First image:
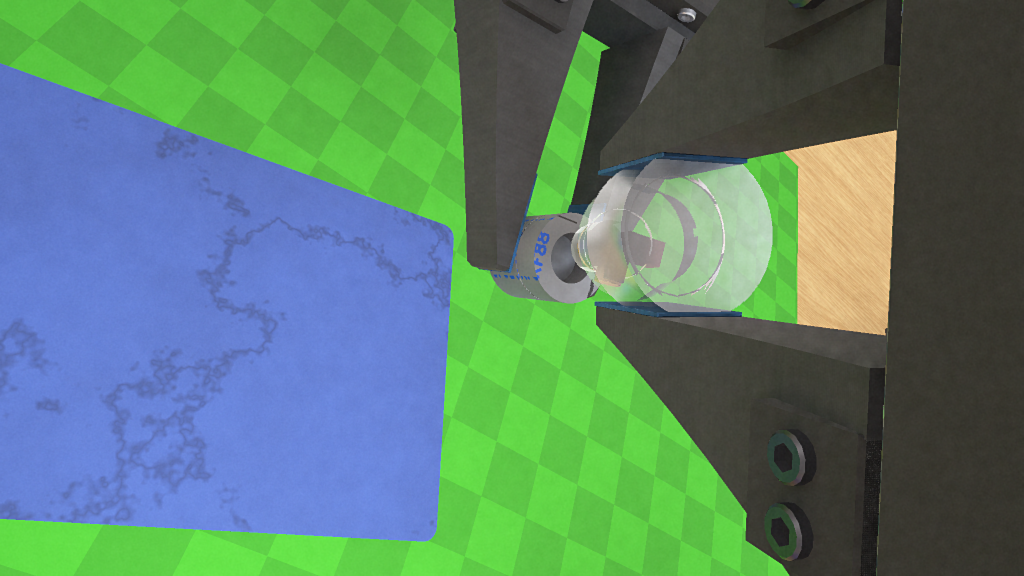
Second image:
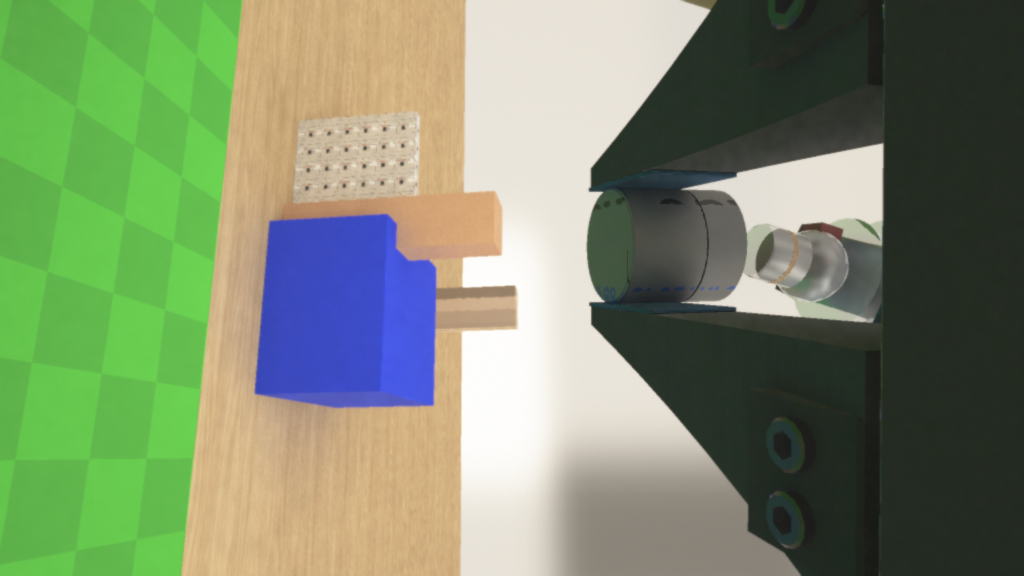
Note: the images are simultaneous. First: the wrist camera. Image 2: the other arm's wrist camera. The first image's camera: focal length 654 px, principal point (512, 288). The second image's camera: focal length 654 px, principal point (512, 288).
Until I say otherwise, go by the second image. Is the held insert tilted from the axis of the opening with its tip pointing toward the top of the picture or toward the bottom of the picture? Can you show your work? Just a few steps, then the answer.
Tip at (755, 249)
30 mm back along its center line: (866, 283)
If it were straight, that would be at (872, 249)
The difference has a component of 33.8 px toward the bottom of the picture
At about 4.51 px/mm, that's 33.8 / 4.51 = 7.5 mm
Its back end leans asin(7.5 / 30) = 14° that way, so its tip points toward the top of the picture
So: Up
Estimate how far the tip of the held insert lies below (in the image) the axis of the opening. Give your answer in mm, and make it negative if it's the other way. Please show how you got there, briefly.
Tip at (755, 249), opening at (713, 246)
Gap along the axis ≈ 8.4 mm
Pushed straight in, it lands at (720, 249)
Its miss has a component of 3.5 px toward the bottom of the picture
Scale that way ≈ 4.82 px/mm
Offset = 3.5 / 4.82 = 0.7 mm
So: 0.7
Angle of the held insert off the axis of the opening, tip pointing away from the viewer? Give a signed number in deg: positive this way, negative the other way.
-1
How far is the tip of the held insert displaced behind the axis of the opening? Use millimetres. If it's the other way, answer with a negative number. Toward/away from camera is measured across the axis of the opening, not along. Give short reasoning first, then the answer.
The second image: tip at (755, 249), opening at (713, 246)
The first image: tip at (592, 248), opening at (572, 258)
Let g be the gap along the axis, d the offset away from the second image's camera, and s the offset downward in the second image
s ≈ 0.7 mm
In the second image it looks 8.4 mm out along the axis: 0.84 g - 0.54 d = 8.4
In the first image it looks -2.6 mm across the axis (down is positive): 0.97 d - 0.24 s = -2.6
Solving: g = 8.4 mm, d = -2.5 mm
So: -2.5
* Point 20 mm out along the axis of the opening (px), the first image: (623, 259)
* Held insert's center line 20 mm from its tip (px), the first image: (630, 242)
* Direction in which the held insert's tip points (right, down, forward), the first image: [-0.29, 0.00, 0.96]
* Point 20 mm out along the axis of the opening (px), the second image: (794, 246)
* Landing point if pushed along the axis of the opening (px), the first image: (571, 248)
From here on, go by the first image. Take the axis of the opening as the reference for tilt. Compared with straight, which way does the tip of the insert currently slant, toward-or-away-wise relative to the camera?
Away from the camera
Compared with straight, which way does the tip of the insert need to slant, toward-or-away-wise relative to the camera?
Toward the camera
